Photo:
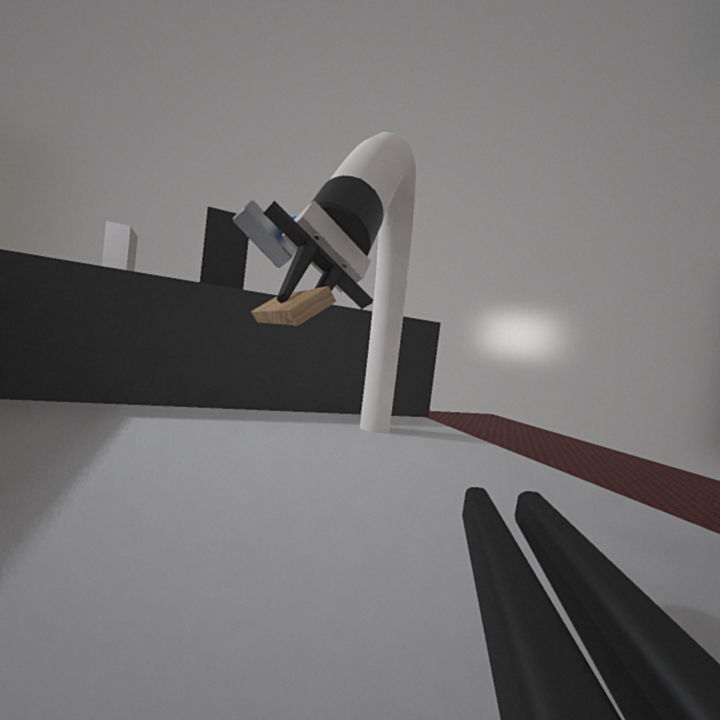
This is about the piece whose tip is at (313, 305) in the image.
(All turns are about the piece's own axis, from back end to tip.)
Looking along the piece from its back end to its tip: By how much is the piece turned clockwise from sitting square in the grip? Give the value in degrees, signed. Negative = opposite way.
-20

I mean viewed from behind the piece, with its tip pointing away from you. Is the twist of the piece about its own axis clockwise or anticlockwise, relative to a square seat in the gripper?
Anticlockwise

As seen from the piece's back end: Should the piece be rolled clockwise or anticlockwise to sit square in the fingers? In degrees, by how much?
20° clockwise
